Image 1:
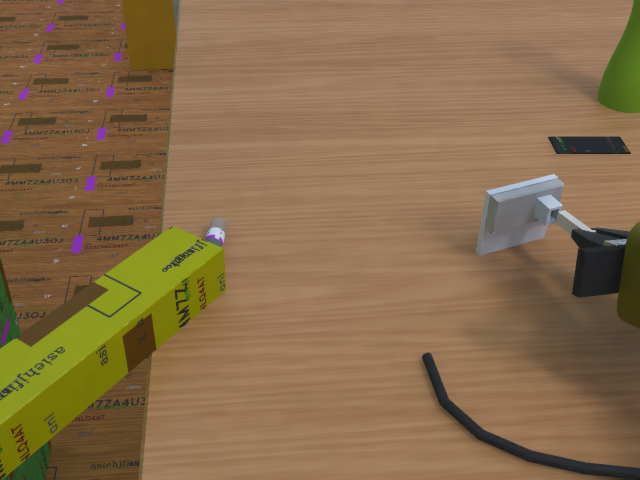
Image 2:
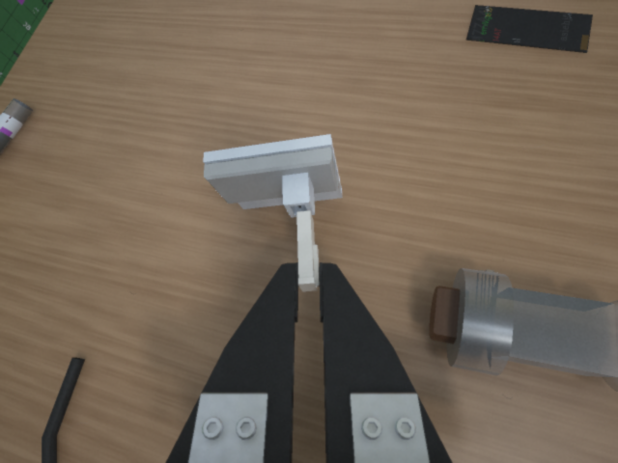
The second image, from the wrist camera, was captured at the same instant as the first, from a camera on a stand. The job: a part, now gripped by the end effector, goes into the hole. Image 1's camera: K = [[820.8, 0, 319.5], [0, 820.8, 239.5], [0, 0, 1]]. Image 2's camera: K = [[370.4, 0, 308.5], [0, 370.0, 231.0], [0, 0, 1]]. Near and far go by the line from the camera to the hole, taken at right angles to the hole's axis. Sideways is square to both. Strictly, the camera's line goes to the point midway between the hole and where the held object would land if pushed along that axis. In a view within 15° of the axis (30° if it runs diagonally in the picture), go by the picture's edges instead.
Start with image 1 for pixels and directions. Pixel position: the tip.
(560, 216)

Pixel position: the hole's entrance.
(553, 215)

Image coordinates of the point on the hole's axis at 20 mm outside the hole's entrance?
(575, 234)

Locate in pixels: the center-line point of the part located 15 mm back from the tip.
(576, 228)

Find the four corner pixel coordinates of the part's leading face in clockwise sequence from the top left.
(557, 211), (564, 209), (562, 221), (555, 223)

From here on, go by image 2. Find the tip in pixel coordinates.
(305, 215)

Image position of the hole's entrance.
(299, 210)

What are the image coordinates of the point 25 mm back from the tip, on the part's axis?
(307, 279)

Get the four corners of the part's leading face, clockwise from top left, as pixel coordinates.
(296, 211), (310, 210), (313, 219), (300, 221)

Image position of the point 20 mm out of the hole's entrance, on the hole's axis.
(301, 260)

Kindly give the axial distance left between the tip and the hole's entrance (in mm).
2.8 mm

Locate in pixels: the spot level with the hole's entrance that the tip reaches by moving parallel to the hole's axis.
(304, 208)

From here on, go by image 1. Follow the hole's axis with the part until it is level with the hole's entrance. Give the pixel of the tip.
(557, 214)

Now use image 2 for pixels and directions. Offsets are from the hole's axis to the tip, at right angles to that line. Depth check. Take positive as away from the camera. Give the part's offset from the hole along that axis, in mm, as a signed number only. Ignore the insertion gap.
-1.0

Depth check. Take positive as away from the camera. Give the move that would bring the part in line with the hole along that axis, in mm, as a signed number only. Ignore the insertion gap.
+1.0

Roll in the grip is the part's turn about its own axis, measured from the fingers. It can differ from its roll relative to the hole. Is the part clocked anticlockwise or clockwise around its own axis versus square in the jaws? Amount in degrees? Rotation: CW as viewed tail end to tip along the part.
anticlockwise, 9.0°

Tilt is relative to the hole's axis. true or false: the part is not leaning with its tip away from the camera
false

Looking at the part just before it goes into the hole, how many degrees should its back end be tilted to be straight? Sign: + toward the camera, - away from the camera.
-4.1°

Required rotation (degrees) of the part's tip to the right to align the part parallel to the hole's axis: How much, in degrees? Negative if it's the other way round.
-0.4

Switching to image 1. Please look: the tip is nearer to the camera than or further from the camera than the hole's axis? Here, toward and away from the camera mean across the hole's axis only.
further

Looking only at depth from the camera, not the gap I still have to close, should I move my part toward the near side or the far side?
Toward the near side.

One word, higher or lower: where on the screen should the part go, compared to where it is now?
lower
